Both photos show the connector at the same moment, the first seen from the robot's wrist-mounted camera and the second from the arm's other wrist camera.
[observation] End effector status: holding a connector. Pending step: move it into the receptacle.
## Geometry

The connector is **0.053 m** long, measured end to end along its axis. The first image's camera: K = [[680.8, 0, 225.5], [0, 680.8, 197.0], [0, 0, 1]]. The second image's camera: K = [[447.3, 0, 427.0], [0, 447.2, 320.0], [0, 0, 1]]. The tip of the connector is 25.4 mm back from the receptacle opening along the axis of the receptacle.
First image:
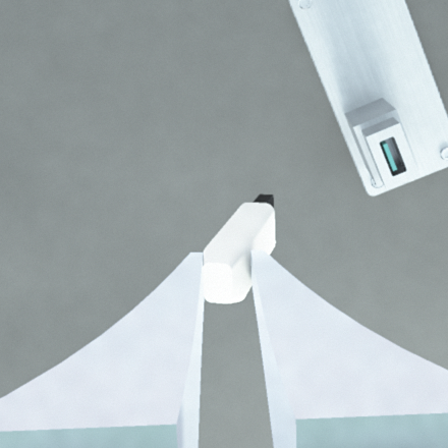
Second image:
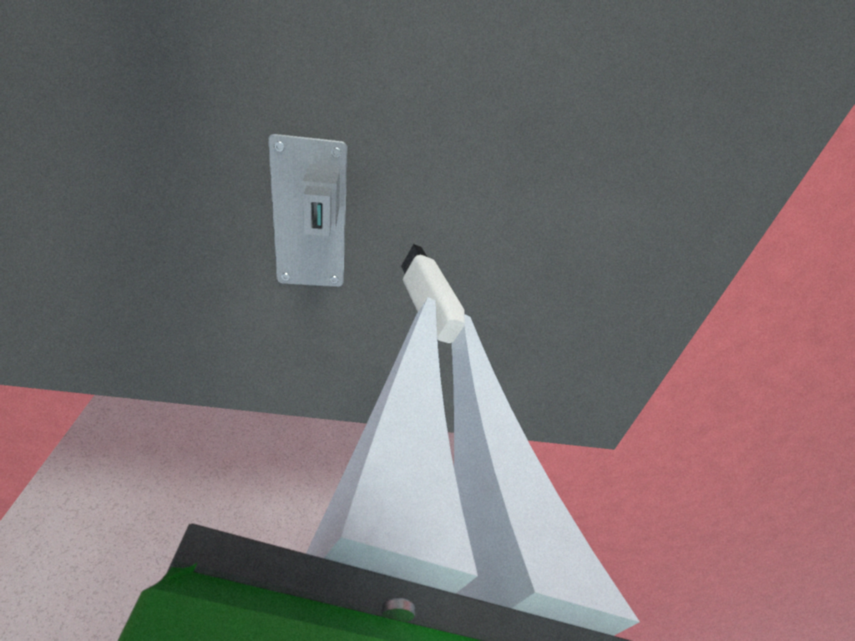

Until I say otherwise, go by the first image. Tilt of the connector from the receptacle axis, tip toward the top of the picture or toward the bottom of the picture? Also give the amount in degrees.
1° up
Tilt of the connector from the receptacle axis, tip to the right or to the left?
right
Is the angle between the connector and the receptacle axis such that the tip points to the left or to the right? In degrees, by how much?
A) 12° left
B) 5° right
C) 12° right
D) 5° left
C
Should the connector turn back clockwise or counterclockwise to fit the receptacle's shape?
counterclockwise
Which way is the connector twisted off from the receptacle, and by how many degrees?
Clockwise, 22°
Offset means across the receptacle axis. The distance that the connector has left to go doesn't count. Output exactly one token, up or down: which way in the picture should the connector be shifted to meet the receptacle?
up
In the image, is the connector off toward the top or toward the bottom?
Bottom
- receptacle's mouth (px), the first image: (393, 156)
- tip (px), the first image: (266, 213)
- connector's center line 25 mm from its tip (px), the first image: (246, 241)
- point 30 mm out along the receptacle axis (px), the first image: (411, 178)
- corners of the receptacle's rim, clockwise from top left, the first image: (378, 142), (393, 135), (407, 171), (392, 177)
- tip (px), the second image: (411, 256)
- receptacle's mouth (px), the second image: (316, 215)
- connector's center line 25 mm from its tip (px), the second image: (427, 287)
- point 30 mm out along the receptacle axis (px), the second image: (309, 242)
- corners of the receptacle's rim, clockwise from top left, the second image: (310, 201), (322, 202), (322, 229), (311, 228)
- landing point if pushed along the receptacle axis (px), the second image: (407, 233)
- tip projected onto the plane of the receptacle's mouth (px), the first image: (267, 191)
